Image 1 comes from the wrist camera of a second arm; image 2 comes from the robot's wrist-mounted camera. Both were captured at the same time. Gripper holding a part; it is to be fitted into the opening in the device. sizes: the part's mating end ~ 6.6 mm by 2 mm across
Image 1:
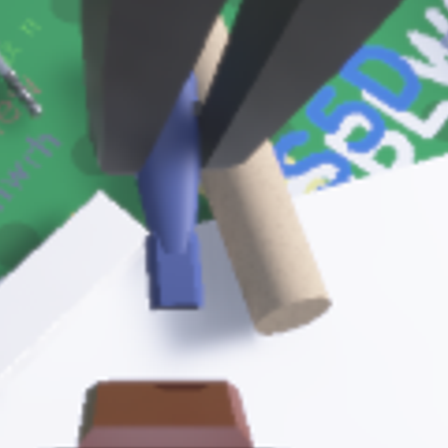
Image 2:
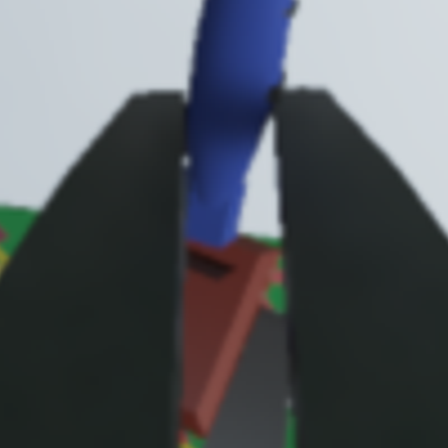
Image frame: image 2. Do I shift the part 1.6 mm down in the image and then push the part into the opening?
No. Tilt the part's tail end 8° left and 29° down in the image, pivoting on its tip. Turn it 6° clockwise, as seen from its tail end. Then make that move, and slide it straight in.
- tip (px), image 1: (178, 307)
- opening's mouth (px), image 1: (181, 387)
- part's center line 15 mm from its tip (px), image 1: (168, 189)
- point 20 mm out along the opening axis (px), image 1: (182, 219)
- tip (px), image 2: (204, 236)
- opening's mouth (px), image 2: (204, 264)
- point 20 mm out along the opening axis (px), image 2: (200, 235)
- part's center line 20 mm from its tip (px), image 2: (228, 109)
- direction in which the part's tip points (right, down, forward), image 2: [-0.13, 0.75, 0.64]
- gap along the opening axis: 9.4 mm
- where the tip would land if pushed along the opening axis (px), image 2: (206, 250)
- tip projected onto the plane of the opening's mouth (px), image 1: (177, 383)
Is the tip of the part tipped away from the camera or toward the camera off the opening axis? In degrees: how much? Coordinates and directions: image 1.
30° toward
